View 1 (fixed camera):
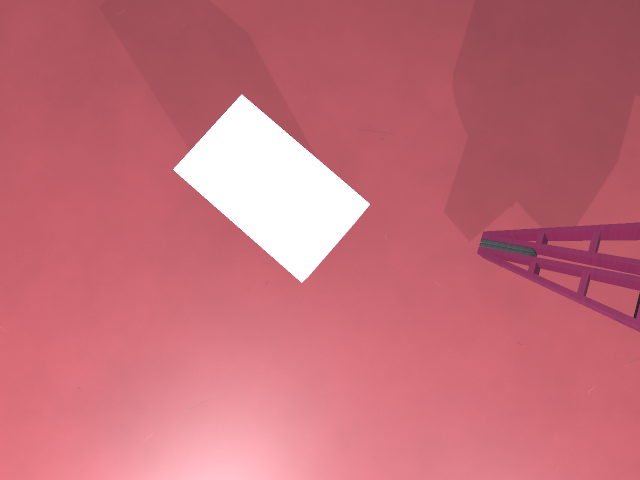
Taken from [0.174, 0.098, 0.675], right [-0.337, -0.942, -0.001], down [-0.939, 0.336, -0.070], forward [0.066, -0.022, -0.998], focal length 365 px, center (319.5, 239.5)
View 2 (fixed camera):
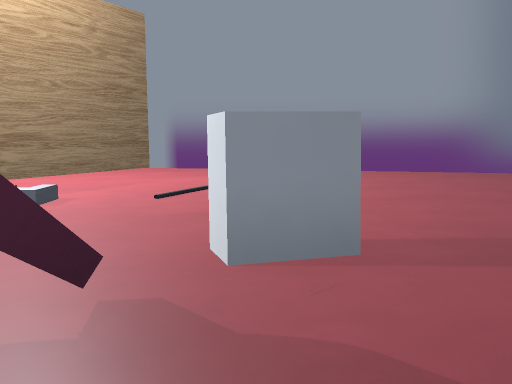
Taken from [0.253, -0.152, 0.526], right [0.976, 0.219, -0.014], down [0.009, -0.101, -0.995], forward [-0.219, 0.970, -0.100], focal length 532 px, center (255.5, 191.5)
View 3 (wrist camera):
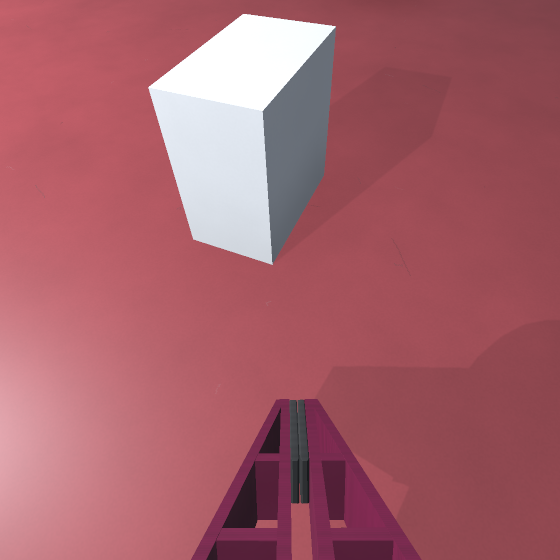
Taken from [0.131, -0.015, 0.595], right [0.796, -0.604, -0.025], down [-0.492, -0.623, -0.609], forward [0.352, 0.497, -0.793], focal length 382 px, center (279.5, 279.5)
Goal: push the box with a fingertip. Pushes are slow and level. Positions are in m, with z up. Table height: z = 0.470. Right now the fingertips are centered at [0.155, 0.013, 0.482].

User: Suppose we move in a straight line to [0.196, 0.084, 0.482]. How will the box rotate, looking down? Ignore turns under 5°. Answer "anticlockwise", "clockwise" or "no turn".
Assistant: no turn

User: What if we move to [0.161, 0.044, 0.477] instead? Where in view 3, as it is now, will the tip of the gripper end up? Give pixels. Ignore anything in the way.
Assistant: [253, 340]

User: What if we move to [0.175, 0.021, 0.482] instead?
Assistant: [329, 358]
